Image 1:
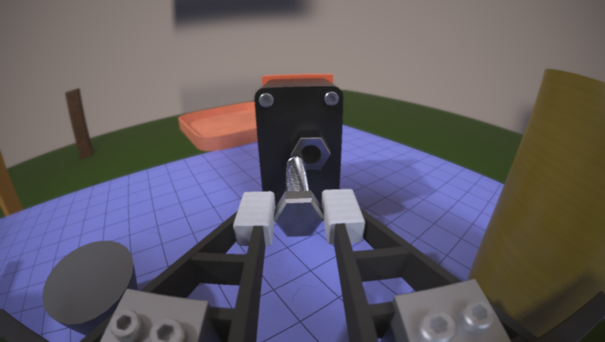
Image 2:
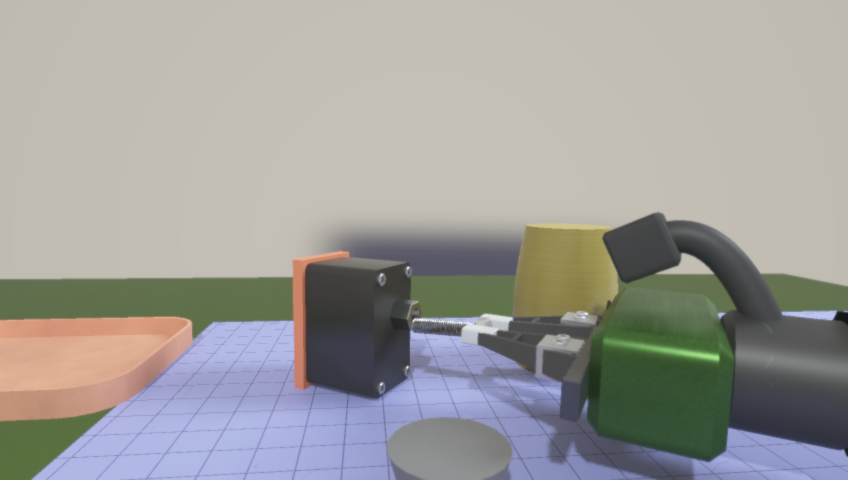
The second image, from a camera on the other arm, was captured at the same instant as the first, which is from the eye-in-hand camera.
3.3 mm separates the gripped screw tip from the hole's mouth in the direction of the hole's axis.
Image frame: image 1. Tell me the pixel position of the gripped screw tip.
(295, 165)

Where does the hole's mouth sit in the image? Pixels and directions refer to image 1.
(310, 154)

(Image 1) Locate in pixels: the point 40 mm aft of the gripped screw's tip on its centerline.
(298, 215)

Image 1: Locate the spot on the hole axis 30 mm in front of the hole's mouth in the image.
(316, 189)

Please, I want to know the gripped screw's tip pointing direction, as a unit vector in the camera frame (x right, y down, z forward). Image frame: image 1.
[-0.03, -0.38, 0.93]

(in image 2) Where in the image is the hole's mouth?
(415, 316)

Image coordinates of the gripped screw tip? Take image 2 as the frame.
(414, 325)

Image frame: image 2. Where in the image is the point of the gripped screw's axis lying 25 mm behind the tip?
(457, 328)

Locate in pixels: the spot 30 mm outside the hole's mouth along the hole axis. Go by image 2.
(465, 323)

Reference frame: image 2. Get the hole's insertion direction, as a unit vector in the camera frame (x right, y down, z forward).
[-0.89, -0.06, 0.45]

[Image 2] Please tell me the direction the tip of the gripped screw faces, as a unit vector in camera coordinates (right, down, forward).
[-0.90, 0.01, 0.44]

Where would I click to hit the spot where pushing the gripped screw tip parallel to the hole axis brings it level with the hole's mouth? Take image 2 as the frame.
(409, 324)

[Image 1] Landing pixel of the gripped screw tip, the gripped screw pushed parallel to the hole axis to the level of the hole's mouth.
(295, 162)

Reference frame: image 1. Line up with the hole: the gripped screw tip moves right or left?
Right

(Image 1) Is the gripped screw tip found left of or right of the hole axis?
Left

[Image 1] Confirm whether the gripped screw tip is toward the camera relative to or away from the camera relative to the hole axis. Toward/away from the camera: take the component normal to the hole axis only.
Away

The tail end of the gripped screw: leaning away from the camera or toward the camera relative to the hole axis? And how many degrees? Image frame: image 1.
Toward, 4°

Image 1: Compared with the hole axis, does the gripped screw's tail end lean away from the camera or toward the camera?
Toward
